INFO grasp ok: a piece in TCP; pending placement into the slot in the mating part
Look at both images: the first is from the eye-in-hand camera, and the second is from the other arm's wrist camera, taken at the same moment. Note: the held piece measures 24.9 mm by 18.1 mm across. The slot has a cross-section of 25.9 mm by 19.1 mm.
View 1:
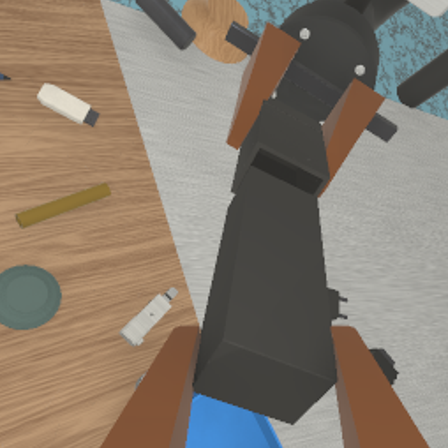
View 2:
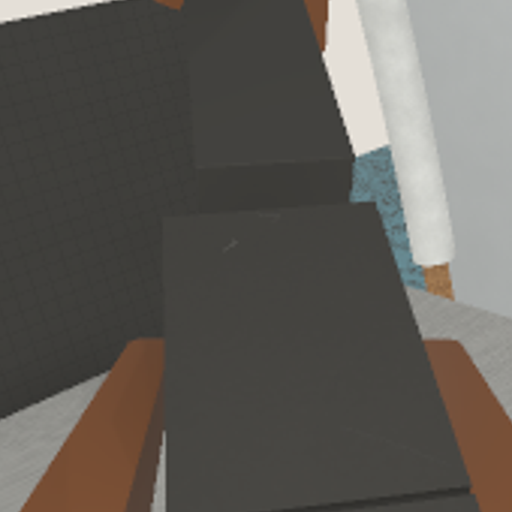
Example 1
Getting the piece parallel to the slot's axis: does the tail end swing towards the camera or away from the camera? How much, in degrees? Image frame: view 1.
0 deg

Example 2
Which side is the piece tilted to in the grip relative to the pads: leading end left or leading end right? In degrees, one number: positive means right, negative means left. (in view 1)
2

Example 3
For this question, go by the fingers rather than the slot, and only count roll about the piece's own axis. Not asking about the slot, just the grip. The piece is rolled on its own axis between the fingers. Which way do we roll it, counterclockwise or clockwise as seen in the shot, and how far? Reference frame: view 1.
Counterclockwise, 27°

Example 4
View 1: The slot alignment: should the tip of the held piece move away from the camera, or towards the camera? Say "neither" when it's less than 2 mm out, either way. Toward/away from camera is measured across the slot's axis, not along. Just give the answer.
neither

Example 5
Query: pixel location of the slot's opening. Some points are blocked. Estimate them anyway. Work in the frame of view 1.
(279, 185)

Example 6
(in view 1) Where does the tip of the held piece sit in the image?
(272, 202)

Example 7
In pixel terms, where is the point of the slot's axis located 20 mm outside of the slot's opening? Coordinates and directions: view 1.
(278, 214)

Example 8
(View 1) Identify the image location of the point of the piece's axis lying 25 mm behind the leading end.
(269, 245)

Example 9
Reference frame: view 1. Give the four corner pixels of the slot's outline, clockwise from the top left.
(259, 147), (323, 179), (297, 218), (236, 190)

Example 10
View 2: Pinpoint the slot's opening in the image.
(270, 266)

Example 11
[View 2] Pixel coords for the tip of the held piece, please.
(275, 205)

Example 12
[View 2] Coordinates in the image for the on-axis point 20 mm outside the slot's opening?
(256, 180)

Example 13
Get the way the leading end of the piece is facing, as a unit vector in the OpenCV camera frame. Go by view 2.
[0.14, 0.65, -0.74]

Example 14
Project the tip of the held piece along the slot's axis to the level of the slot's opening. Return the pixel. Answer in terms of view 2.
(287, 266)

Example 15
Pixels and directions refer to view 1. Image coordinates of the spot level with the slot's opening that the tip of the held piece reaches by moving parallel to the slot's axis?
(273, 183)

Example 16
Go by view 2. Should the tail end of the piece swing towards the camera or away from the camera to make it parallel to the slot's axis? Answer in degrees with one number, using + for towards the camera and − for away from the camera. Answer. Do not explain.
0
